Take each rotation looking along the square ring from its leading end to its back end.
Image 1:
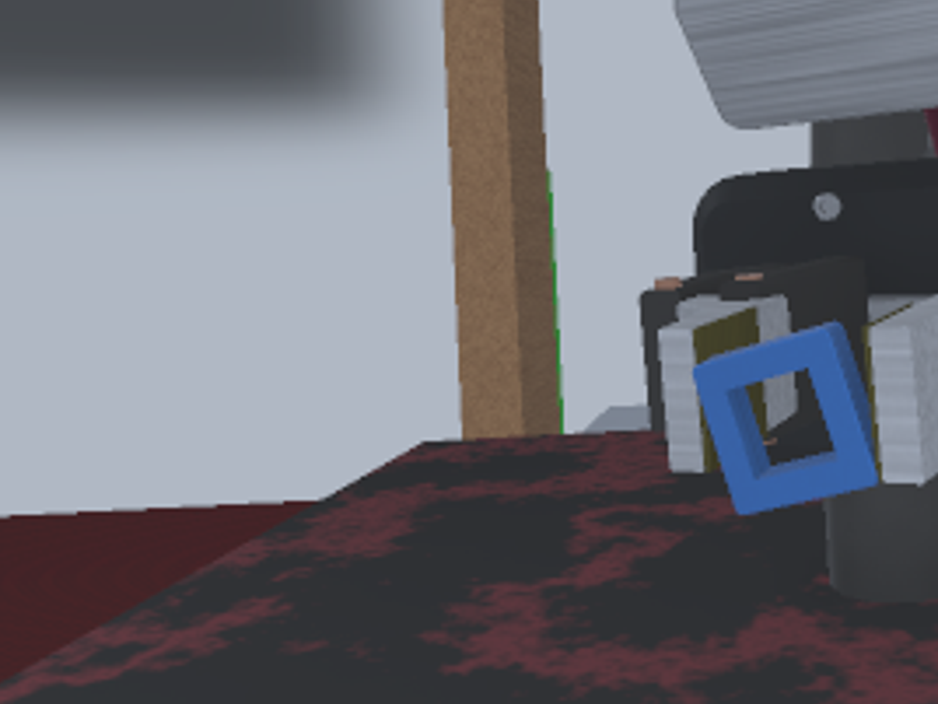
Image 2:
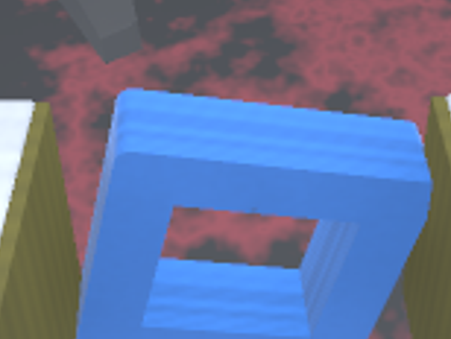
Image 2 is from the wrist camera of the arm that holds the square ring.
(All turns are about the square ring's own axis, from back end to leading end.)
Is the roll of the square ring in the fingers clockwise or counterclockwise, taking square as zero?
counterclockwise

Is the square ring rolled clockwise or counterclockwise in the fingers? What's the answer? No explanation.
counterclockwise
